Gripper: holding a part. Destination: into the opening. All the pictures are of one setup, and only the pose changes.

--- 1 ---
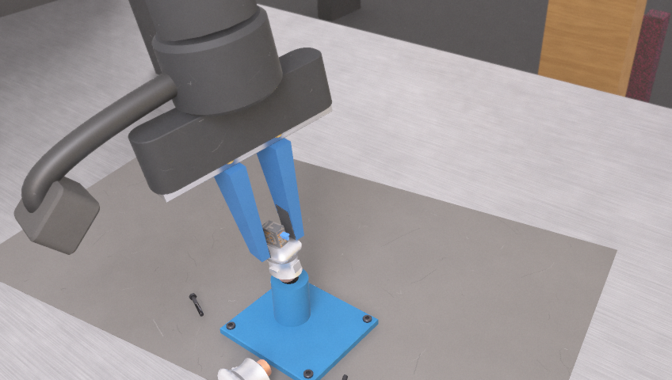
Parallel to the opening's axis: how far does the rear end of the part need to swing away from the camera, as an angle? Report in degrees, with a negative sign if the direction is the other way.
0
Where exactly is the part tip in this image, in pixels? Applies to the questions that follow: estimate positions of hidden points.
[287, 276]
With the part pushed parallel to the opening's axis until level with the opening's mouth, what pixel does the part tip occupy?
[288, 280]
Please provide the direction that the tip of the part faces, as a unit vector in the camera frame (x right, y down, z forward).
[0.19, 0.81, 0.56]
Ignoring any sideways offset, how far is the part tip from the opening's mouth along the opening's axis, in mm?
3.2 mm

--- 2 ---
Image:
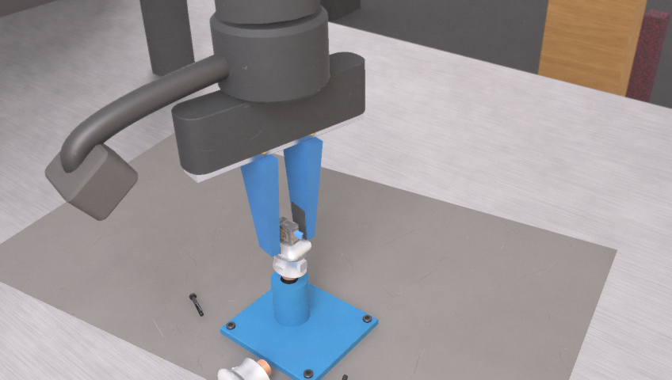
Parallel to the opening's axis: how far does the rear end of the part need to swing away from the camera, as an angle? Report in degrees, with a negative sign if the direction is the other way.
1
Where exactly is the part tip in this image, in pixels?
[290, 274]
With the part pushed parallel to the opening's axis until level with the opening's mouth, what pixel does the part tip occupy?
[290, 279]
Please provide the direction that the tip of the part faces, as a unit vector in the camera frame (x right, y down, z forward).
[0.02, 0.82, 0.57]
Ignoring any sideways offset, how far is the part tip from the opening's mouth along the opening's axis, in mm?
4.1 mm

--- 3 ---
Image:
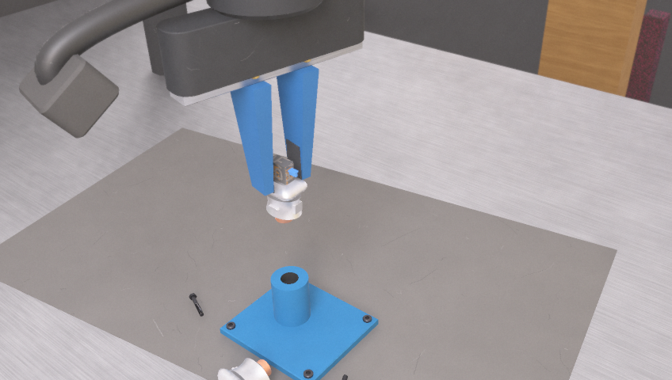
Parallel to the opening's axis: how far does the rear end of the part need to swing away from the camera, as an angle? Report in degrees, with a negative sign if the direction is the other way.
2
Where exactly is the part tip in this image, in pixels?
[284, 218]
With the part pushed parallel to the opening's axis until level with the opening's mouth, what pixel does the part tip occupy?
[289, 278]
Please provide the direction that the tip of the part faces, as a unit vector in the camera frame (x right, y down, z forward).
[0.01, 0.82, 0.57]
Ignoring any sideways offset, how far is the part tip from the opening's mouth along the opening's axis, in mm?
50.1 mm

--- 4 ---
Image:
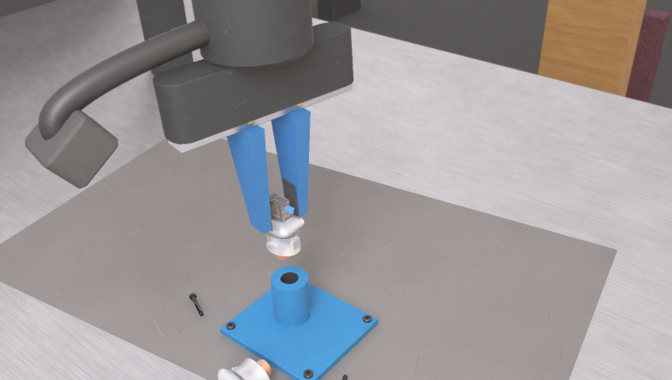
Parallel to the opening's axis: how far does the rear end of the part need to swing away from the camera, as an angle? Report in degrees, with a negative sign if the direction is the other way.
-2
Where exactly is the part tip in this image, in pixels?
[284, 254]
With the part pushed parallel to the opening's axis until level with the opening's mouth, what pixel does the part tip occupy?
[286, 279]
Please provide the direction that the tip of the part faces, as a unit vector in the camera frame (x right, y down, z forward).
[0.06, 0.85, 0.52]
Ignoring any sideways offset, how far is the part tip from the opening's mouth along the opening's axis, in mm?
21.5 mm

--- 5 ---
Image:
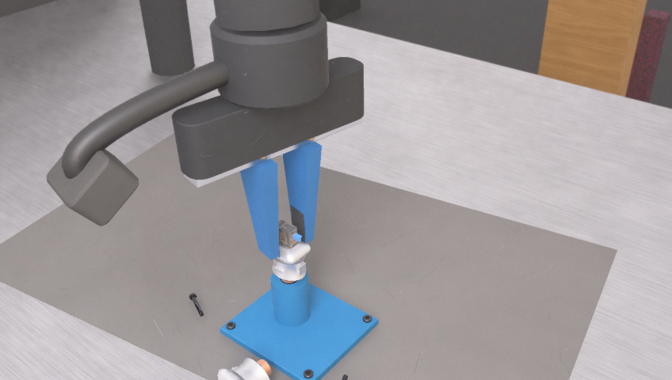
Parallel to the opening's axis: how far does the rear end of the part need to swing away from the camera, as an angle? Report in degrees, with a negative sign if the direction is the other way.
0
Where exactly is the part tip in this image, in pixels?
[289, 277]
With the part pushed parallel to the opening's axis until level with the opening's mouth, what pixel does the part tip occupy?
[289, 278]
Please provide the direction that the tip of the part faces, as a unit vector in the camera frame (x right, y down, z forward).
[0.02, 0.84, 0.55]
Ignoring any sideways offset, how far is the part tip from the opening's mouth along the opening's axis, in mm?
0.2 mm

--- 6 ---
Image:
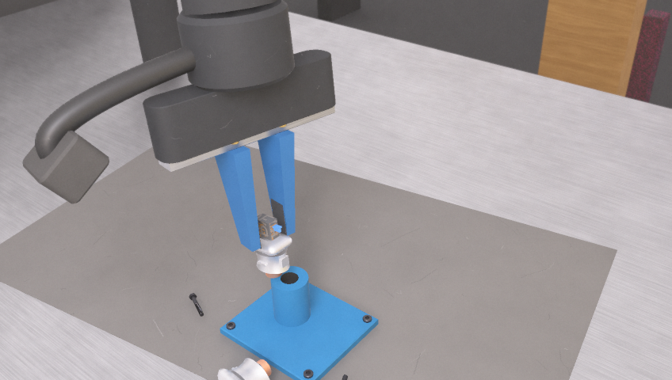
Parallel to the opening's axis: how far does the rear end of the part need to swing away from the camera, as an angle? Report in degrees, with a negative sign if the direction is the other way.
-6
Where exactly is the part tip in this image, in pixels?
[274, 273]
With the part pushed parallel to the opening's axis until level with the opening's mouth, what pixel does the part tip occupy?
[274, 274]
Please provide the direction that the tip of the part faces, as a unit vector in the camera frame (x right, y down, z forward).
[0.09, 0.88, 0.46]
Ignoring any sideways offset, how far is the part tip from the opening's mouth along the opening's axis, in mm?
0.8 mm

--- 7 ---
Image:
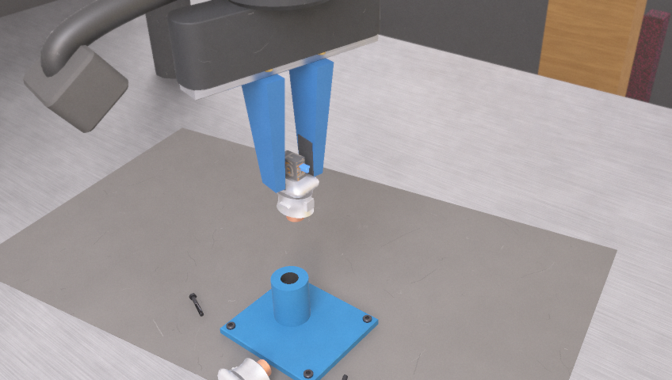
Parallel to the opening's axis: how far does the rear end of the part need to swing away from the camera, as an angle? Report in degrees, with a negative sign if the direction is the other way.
0
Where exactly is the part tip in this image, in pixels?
[295, 216]
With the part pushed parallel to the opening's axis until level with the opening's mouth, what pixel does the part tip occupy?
[300, 288]
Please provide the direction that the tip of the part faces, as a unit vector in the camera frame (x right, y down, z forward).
[0.02, 0.84, 0.55]
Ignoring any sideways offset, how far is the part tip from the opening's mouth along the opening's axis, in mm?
58.8 mm

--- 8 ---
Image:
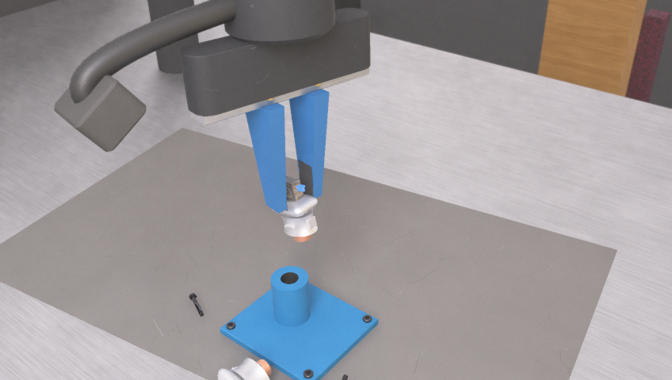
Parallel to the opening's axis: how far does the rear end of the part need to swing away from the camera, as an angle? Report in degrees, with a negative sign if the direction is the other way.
-9
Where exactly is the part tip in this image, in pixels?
[303, 238]
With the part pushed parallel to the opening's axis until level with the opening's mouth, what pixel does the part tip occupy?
[305, 270]
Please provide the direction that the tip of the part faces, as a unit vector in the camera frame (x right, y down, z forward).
[0.20, 0.89, 0.42]
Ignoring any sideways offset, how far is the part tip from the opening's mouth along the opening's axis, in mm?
27.8 mm
